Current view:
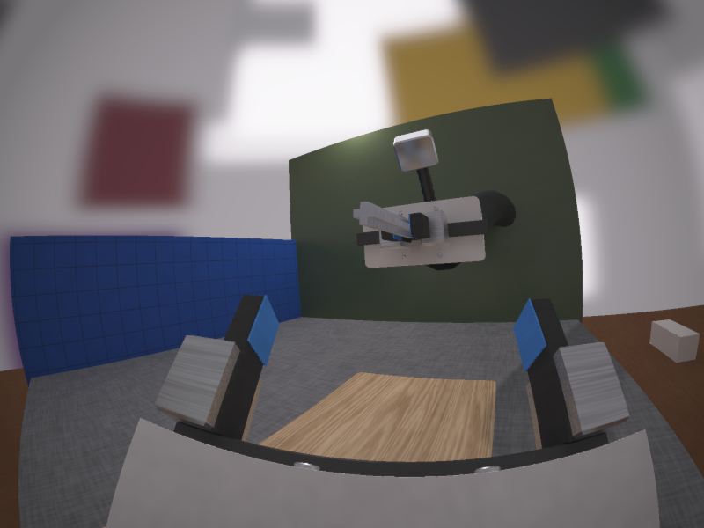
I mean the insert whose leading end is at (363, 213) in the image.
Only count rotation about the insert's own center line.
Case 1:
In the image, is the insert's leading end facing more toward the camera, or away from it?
Toward

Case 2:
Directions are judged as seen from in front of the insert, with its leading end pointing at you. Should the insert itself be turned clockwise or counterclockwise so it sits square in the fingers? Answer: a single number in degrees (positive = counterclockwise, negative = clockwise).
6

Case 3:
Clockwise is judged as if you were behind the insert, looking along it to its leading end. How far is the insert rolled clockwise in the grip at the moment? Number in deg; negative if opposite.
-6
